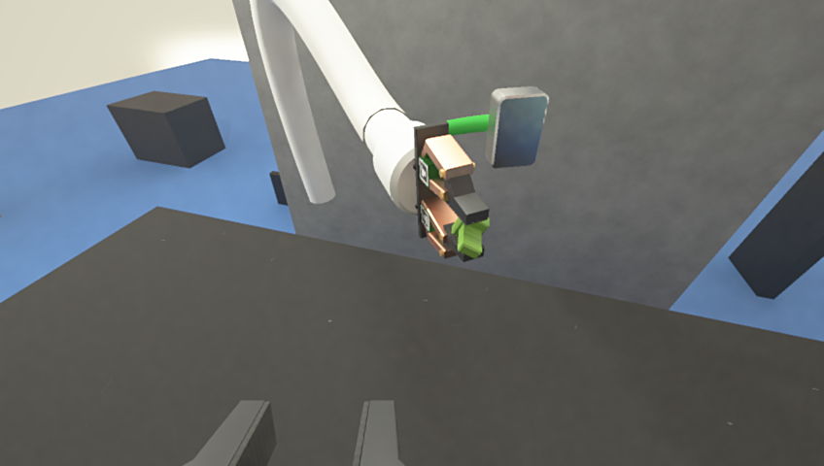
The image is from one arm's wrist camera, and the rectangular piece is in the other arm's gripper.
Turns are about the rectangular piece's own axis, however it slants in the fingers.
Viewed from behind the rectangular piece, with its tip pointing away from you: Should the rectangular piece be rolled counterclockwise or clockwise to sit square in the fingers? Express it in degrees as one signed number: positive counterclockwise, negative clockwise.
-27
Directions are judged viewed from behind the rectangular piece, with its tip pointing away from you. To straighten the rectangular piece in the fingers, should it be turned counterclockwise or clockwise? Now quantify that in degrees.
27° clockwise
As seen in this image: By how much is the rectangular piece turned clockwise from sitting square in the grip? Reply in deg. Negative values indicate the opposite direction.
27
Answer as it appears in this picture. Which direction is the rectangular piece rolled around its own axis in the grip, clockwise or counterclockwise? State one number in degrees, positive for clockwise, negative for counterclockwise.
27
